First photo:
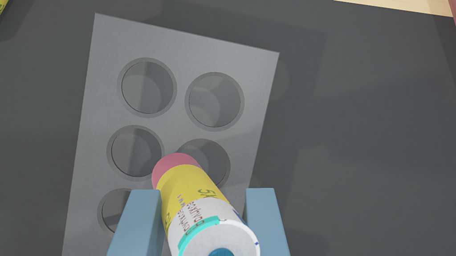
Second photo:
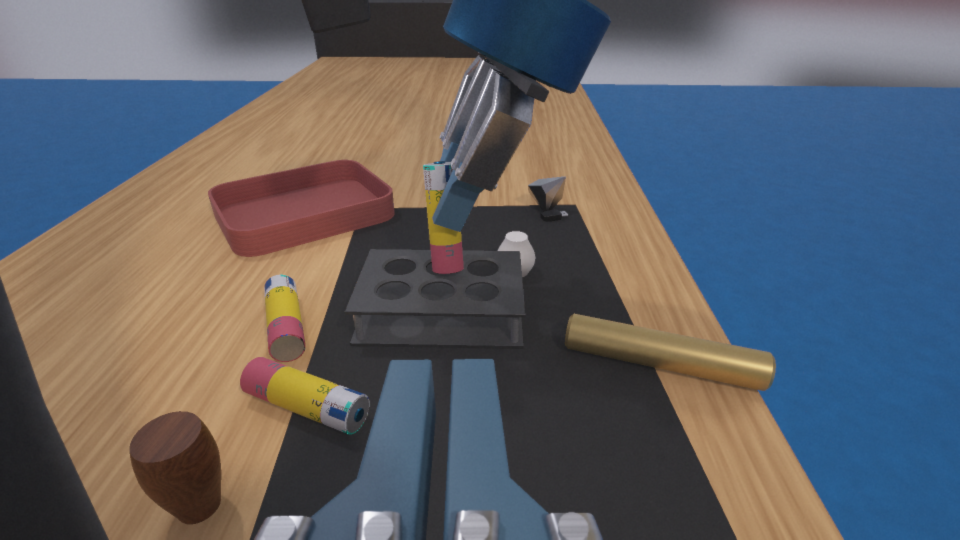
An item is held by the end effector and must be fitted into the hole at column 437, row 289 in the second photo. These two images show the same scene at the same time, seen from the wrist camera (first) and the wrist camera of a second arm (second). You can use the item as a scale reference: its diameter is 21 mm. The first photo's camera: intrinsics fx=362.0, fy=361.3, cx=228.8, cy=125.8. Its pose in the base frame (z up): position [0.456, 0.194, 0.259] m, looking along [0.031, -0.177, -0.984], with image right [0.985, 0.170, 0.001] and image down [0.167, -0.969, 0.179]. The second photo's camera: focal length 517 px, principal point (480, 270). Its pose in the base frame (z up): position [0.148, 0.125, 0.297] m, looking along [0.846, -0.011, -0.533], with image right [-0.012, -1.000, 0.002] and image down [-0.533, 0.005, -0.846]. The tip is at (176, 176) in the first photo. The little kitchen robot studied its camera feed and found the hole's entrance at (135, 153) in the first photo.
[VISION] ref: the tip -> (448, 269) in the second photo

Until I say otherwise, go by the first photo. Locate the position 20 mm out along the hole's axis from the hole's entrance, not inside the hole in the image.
(122, 167)

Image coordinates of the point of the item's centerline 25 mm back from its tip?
(187, 197)

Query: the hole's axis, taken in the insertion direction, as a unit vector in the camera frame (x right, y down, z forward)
[0.00, -0.18, 0.98]

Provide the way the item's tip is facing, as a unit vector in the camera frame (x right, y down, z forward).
[-0.28, -0.16, 0.95]

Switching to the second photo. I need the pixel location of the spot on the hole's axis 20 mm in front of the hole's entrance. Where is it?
(436, 262)

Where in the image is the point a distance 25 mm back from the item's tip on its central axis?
(445, 233)

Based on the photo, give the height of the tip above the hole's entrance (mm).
2.9 mm

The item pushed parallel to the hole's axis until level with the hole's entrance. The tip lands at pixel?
(448, 273)

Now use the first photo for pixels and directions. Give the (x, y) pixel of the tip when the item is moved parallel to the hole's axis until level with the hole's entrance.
(177, 174)

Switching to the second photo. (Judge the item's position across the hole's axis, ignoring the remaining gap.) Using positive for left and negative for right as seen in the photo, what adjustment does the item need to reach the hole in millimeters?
+7.5 mm

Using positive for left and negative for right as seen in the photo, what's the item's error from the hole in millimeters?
-7.5 mm

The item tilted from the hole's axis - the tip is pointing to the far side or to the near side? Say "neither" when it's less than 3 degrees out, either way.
Near side

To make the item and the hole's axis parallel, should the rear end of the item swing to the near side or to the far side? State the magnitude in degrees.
Near side, 16 degrees

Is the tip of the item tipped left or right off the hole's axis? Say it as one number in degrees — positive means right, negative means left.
2

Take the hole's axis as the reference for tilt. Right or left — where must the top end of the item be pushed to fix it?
It must be pushed to the right.

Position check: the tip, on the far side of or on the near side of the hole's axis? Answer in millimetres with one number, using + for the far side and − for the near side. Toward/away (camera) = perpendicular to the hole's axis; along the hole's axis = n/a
18.5

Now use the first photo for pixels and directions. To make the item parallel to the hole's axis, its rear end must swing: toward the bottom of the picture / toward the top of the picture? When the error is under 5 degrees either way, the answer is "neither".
neither
